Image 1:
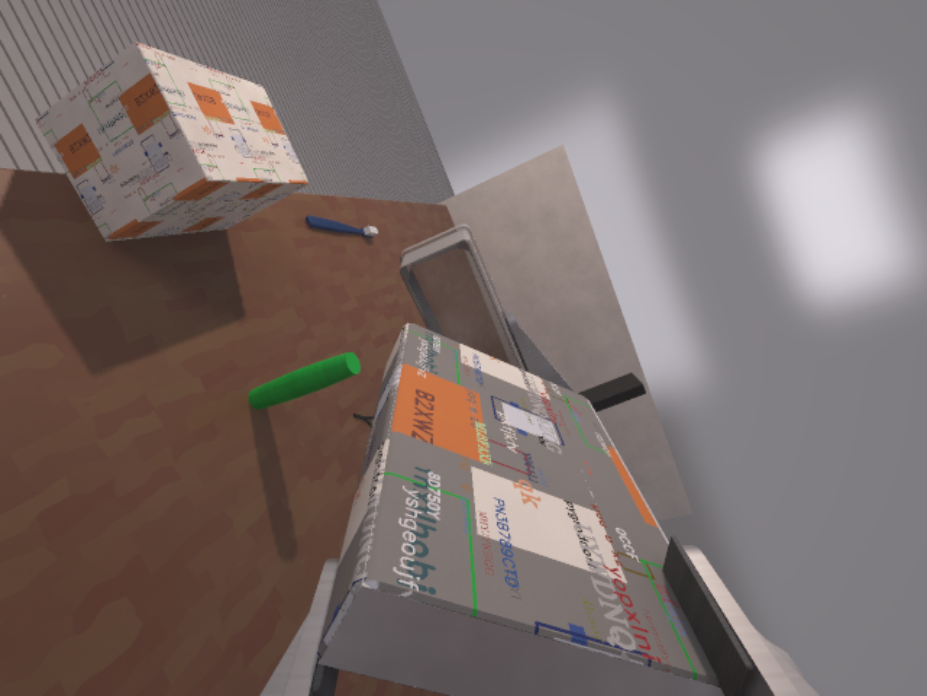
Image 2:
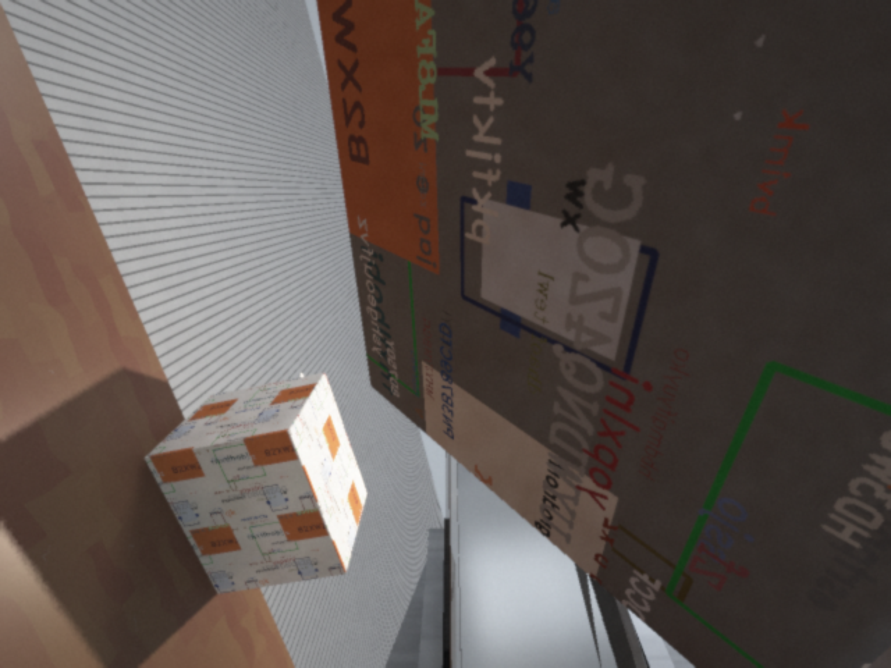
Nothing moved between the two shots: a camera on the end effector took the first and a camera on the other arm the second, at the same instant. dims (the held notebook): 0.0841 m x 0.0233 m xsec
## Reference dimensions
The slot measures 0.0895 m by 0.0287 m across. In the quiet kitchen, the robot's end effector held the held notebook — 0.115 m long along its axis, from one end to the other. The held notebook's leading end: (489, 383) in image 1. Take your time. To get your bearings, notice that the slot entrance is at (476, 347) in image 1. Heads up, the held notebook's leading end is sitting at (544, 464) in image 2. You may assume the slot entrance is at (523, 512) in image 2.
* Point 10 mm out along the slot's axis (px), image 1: (477, 356)
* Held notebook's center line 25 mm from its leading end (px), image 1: (496, 417)
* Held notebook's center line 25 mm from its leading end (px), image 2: (560, 348)
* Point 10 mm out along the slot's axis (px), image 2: (526, 482)
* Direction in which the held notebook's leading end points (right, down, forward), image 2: [0.02, 0.85, 0.53]
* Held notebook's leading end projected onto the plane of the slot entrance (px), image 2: (533, 542)
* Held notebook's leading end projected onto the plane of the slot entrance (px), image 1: (484, 359)

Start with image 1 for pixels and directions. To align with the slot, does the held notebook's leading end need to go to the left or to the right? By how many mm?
2.8 mm left

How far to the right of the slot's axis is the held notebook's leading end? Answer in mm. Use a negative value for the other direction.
2.8

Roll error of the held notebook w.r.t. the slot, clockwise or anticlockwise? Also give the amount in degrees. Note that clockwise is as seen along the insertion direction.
40.7° anticlockwise

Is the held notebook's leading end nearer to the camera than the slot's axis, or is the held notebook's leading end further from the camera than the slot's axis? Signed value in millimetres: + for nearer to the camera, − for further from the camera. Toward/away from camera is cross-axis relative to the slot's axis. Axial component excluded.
-6.7

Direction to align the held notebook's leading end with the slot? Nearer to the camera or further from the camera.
Nearer

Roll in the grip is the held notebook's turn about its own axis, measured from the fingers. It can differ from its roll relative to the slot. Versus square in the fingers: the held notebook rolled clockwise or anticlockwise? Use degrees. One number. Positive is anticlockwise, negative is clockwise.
-26.0
